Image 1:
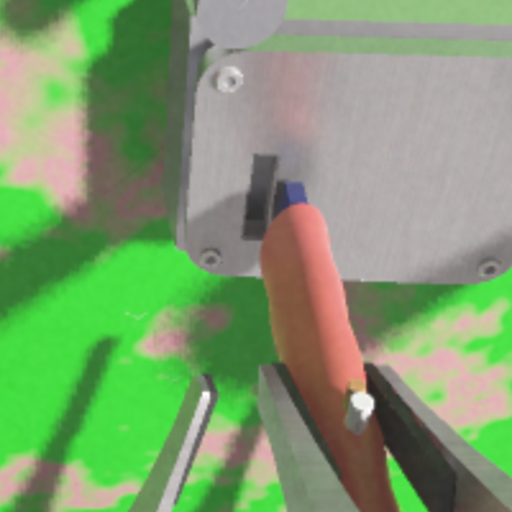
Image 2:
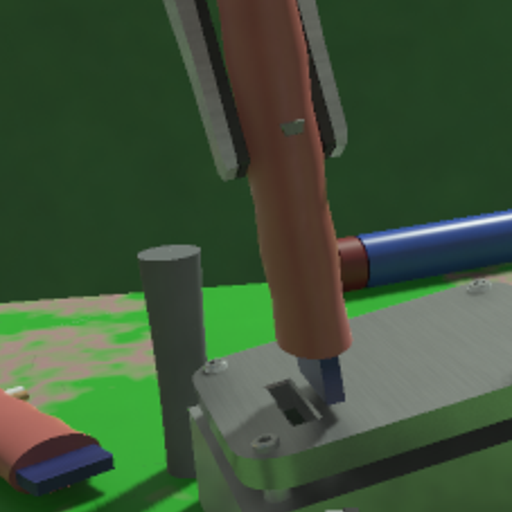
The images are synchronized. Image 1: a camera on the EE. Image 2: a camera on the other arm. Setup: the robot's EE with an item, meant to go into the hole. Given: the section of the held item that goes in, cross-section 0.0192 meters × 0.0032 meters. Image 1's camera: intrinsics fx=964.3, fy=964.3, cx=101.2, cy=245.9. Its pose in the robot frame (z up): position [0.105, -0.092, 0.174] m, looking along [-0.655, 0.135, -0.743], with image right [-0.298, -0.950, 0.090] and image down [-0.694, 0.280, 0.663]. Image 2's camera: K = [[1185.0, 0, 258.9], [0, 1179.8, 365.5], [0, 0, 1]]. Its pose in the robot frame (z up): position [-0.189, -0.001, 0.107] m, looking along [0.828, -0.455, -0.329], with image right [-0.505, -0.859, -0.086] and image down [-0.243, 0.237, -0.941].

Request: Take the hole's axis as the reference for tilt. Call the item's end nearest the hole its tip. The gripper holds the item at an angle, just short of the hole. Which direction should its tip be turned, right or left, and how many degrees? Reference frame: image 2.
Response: Right, 3 degrees
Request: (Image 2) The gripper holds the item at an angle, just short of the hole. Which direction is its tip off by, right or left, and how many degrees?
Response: Left, 3 degrees
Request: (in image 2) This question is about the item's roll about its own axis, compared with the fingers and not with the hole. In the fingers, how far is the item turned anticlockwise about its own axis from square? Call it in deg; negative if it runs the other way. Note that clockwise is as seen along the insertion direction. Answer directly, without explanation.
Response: -1
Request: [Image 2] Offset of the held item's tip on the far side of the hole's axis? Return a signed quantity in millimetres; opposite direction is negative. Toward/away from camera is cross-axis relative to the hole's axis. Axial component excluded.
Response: -1.9
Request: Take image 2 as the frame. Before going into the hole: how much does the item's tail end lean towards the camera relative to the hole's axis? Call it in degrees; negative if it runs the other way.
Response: -1
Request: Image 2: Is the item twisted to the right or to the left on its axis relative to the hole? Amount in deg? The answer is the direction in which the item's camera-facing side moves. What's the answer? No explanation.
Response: left, 1 deg
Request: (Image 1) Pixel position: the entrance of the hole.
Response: (259, 199)
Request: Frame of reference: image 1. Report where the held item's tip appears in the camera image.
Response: (286, 219)
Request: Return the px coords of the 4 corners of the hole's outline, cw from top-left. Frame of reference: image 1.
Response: (254, 156), (277, 157), (265, 238), (243, 237)
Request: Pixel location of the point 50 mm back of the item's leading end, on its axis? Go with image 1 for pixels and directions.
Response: (332, 426)
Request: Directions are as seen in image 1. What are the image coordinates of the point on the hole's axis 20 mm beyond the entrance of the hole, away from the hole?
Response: (267, 269)
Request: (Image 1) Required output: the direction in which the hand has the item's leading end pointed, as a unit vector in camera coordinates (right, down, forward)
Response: [0.00, -0.67, 0.75]
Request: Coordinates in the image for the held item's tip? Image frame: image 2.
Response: (321, 386)
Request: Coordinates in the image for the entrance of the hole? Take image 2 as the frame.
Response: (291, 401)
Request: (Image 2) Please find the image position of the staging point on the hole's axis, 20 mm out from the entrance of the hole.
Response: (266, 296)
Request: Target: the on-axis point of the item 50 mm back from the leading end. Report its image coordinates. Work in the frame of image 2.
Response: (272, 98)
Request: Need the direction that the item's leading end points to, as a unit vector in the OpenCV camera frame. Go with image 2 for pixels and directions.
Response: [0.17, 0.92, 0.34]
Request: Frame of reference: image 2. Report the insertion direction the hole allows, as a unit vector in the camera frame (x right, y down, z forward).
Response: [0.23, 0.91, 0.35]
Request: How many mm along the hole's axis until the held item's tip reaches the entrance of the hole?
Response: 2.3 mm
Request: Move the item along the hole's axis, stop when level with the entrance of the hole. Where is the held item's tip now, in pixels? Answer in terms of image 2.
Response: (324, 398)
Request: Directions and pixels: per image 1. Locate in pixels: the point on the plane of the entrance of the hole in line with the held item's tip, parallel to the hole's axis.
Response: (285, 211)
